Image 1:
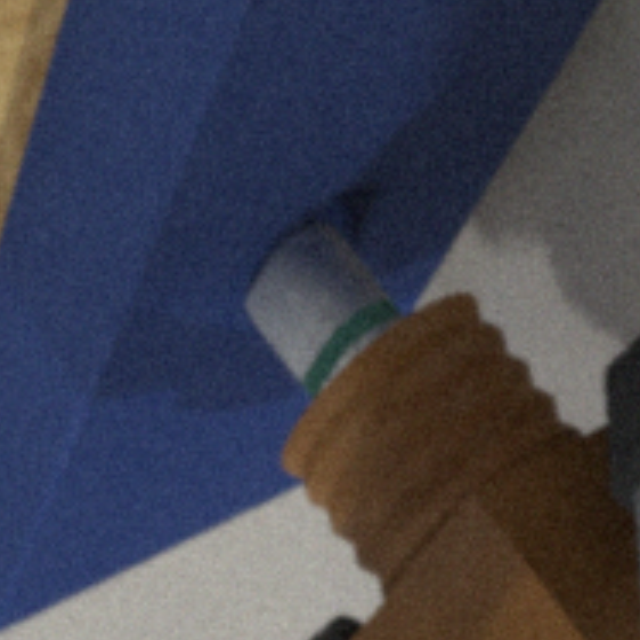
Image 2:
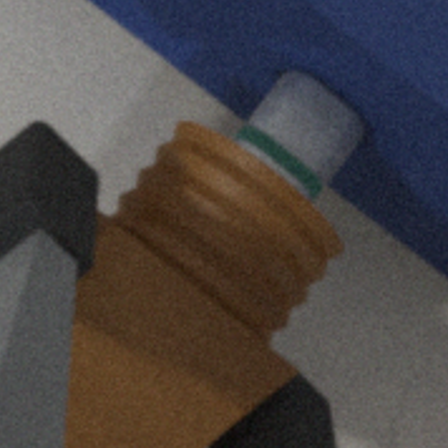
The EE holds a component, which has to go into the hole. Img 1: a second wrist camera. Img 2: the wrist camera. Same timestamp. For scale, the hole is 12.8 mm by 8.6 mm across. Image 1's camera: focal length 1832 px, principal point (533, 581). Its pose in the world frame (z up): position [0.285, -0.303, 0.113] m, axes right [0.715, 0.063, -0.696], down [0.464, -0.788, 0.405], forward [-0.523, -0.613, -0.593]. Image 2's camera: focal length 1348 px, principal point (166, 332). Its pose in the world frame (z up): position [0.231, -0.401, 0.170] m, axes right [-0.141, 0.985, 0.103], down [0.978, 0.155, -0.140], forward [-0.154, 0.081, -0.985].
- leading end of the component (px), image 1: (288, 267)
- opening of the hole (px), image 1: (331, 238)
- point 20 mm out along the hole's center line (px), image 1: (472, 426)
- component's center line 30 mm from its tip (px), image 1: (511, 556)
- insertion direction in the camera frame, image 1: [-0.59, -0.79, 0.16]
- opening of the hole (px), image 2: (320, 110)
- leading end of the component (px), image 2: (325, 102)
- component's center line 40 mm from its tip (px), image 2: (106, 387)
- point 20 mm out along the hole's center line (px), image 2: (216, 243)
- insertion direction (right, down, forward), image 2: [0.60, -0.78, 0.17]
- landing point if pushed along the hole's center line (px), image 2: (331, 95)
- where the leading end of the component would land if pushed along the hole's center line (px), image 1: (281, 257)

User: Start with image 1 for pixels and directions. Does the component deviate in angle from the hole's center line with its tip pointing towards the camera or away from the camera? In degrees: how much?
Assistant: towards, 0.3 degrees

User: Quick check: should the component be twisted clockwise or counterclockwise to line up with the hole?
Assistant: counterclockwise

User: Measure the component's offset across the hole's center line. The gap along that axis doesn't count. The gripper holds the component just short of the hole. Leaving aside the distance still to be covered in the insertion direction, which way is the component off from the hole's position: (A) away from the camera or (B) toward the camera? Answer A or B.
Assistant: B

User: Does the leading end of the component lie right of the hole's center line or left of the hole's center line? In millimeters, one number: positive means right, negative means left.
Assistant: -4.3

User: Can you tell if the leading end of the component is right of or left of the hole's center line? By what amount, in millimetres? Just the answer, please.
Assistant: left, 4.3 mm

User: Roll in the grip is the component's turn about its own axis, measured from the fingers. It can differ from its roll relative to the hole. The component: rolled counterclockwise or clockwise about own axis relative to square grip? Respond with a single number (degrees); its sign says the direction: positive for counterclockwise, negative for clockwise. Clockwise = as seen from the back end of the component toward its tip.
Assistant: +21.8
